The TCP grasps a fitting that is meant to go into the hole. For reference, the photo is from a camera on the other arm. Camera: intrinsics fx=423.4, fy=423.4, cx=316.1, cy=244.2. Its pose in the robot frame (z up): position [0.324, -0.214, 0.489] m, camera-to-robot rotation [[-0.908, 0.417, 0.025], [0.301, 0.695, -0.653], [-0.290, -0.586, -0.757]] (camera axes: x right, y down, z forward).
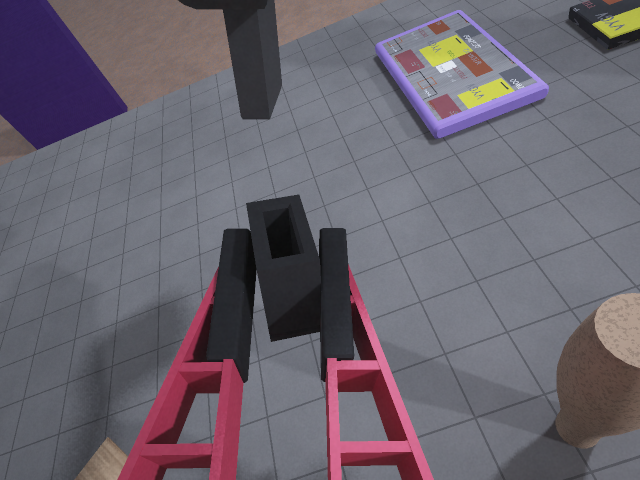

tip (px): (263, 102)
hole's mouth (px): (280, 229)
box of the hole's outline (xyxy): [262, 205, 300, 256]
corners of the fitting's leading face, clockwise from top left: (257, 87), (281, 87), (269, 119), (242, 119)
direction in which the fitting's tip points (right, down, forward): [0.03, 0.72, 0.69]
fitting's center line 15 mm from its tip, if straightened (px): (251, 16)
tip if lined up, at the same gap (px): (268, 138)
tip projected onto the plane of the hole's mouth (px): (274, 189)
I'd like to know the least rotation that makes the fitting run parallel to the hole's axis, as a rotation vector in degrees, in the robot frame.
[0, 0, 0]
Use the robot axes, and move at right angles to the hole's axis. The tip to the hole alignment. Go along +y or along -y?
+y
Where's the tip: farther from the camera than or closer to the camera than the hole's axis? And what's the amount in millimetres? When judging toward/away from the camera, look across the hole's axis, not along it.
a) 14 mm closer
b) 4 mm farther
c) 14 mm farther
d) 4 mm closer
c
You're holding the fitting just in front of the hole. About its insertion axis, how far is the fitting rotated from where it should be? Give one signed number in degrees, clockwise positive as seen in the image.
+17.9°
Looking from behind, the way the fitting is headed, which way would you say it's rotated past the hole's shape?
Clockwise.
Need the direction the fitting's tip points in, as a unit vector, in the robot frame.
[0.29, 0.06, -0.96]
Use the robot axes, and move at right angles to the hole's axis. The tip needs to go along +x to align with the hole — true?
yes
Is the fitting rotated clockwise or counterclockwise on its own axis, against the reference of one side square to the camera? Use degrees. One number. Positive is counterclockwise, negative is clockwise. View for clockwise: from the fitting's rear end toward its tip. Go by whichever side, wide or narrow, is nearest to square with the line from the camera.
-13.9
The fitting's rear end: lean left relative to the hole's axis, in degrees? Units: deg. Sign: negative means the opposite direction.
-0.1
